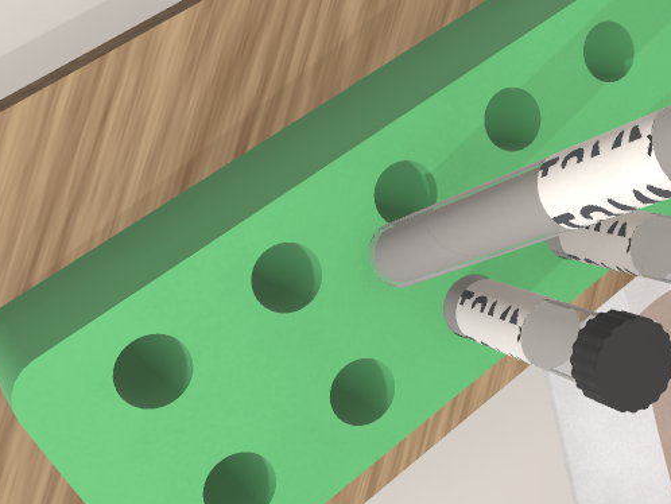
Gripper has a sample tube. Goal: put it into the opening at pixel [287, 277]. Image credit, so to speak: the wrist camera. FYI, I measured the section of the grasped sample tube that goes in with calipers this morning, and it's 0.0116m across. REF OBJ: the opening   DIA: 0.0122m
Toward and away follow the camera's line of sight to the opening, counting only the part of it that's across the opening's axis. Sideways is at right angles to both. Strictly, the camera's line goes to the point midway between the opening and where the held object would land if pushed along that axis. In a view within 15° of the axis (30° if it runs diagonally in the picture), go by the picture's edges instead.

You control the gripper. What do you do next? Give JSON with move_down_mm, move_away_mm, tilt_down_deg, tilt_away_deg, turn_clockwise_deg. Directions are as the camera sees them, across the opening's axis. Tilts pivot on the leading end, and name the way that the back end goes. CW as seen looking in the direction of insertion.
{"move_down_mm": 10.0, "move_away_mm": -15.4, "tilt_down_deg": 21, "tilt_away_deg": -2, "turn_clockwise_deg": 0}
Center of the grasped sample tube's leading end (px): (394, 256)
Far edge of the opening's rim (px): (319, 289)
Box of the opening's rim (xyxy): [251, 242, 322, 313]
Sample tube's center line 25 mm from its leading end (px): (477, 224)
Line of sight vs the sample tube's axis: 34.1°
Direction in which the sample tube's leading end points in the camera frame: [-0.68, 0.25, 0.69]
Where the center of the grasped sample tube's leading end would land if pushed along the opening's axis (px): (387, 253)
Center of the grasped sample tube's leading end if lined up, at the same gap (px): (293, 280)
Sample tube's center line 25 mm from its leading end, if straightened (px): (458, 276)
